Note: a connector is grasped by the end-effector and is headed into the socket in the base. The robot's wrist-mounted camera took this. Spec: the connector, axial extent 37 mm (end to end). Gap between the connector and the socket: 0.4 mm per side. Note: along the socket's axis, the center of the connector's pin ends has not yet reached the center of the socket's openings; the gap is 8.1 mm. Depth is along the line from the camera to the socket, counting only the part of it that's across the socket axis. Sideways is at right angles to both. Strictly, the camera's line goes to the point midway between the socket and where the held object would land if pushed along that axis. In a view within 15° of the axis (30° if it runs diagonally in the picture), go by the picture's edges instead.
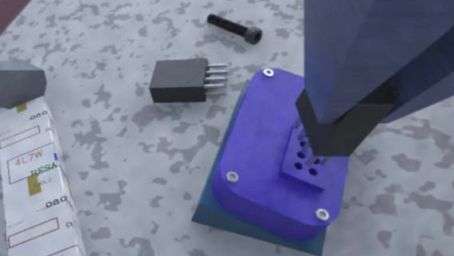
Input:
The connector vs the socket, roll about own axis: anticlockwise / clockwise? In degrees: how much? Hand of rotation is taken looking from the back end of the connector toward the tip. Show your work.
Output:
Across its tip, its midline runs from (299, 144) to (318, 144)
Matched to the socket, that would run from (299, 140) to (319, 148)
So it's rolled about 27° anticlockwise
Answer: 27° anticlockwise
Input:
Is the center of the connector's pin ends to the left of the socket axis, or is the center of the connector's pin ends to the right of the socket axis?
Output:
left
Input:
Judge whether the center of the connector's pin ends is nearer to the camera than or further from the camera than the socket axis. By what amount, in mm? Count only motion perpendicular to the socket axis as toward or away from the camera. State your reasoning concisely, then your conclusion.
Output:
Tip at (309, 144), socket at (310, 152)
Gap along the axis ≈ 8.1 mm
Pushed straight in, it lands at (300, 156)
Its miss has a component of 8.7 px nearer to the camera
Scale that way ≈ 2.15 px/mm
Offset = 8.7 / 2.15 = 4.0 mm
Answer: 4.0 mm nearer
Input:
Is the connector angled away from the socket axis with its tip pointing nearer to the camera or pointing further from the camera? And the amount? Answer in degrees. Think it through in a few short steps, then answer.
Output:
Tip at (309, 144)
10 mm back along its center line: (320, 128)
If it were straight, that would be at (320, 128)
The difference has a component of 0.0 px further from the camera
At about 2.27 px/mm, that's 0.0 / 2.27 = 0.0 mm
Its back end leans asin(0.0 / 10) = 0° that way
Answer: 0°
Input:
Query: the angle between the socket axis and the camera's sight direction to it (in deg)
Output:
40
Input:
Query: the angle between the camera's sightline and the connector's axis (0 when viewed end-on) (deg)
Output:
41
